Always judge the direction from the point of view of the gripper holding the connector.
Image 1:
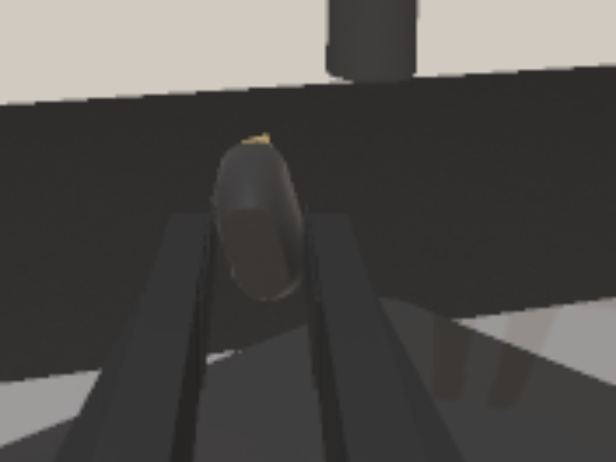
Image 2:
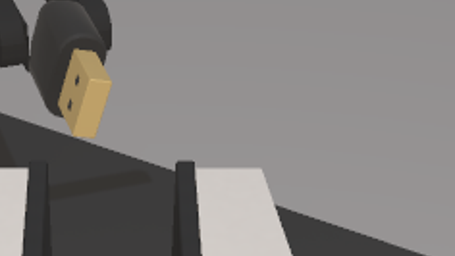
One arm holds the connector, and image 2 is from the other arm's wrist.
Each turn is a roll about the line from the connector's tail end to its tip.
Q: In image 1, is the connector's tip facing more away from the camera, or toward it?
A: Away

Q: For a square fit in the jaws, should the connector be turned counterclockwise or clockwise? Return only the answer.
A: Clockwise

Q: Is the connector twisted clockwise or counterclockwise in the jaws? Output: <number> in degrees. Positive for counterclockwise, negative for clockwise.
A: 17
